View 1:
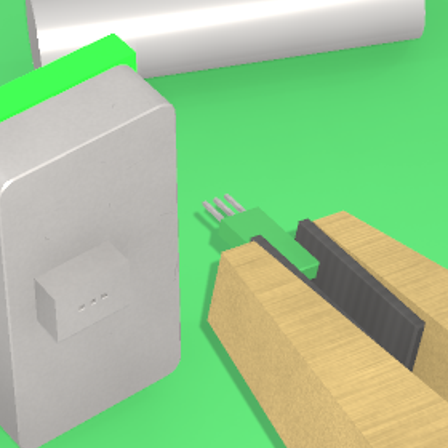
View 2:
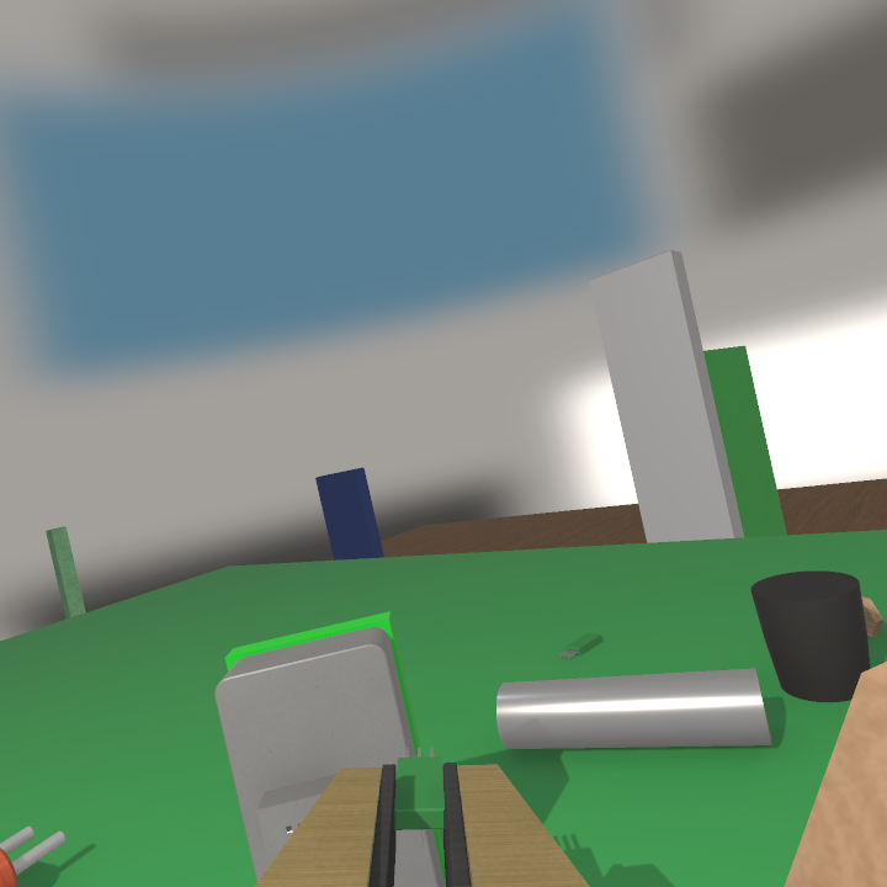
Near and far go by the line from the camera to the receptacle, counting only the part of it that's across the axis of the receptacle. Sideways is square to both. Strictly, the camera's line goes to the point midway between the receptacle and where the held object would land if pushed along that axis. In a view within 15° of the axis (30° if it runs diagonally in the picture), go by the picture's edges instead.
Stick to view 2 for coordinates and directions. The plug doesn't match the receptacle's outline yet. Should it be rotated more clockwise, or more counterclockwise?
It should be rotated more counterclockwise.
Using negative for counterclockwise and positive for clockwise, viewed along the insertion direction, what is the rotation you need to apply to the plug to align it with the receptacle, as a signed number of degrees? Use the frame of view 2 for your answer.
-12°
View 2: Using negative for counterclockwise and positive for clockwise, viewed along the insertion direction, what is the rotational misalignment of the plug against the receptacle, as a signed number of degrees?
+12°
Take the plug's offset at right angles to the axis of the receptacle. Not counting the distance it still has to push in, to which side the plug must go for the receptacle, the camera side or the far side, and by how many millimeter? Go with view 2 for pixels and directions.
To the far side, 20 mm.
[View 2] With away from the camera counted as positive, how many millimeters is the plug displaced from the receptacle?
-20 mm
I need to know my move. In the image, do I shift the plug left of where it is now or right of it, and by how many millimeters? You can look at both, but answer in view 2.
Left of it, 22 mm
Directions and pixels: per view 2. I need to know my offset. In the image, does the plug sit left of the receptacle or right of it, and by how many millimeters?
Right of it, 22 mm
